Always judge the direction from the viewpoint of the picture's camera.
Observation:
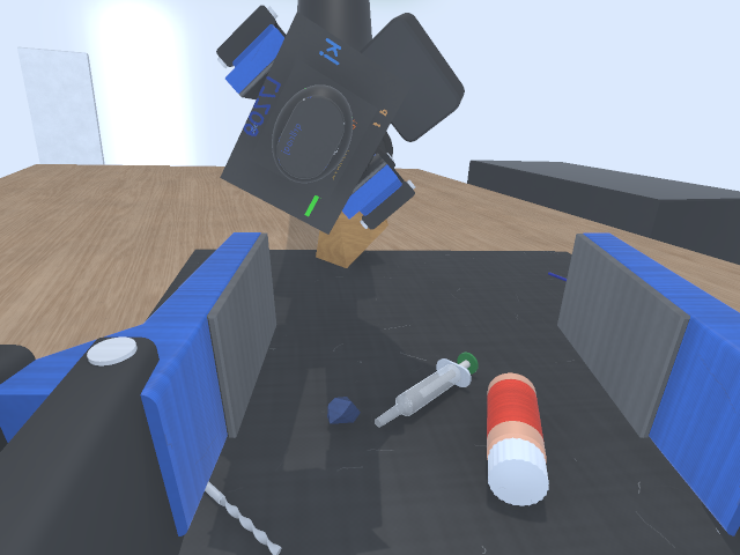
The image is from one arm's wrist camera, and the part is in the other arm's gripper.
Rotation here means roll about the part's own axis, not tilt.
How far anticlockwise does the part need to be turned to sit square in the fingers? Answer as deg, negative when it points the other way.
-20
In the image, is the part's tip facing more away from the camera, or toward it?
toward
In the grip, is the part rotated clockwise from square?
no
